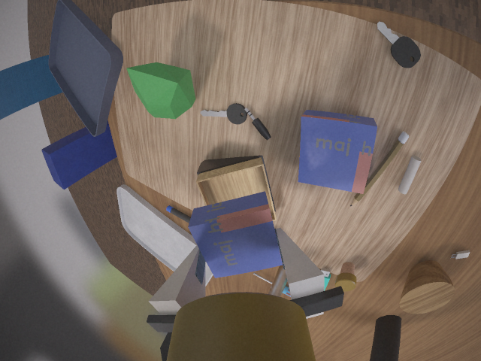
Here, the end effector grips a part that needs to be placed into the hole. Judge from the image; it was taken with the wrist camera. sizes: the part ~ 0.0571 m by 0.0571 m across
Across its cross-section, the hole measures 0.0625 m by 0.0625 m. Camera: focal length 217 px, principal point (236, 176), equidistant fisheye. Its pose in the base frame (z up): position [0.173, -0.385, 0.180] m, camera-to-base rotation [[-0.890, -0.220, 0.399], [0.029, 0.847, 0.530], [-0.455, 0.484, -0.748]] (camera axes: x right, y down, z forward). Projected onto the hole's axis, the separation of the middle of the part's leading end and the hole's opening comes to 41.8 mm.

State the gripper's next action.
It's lined up and straight, so guide it straight in.
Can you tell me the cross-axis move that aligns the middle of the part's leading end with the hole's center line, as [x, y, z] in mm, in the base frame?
[-0.2, -0.2, -0.1]
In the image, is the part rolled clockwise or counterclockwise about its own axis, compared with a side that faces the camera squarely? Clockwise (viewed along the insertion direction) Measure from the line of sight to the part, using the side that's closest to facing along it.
Counterclockwise
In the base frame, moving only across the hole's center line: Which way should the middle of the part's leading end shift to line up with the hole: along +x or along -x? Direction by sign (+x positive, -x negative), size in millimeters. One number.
-0.2
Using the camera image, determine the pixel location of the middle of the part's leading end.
(238, 228)
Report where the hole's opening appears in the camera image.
(238, 202)
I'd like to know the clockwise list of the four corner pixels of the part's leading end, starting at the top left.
(193, 208), (265, 191), (278, 245), (216, 258)
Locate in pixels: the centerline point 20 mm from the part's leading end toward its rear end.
(238, 245)
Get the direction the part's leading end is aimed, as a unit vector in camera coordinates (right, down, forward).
[0.00, -0.42, 0.91]
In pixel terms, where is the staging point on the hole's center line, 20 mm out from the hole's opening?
(238, 213)
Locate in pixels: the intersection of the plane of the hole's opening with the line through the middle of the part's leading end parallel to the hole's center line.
(238, 202)
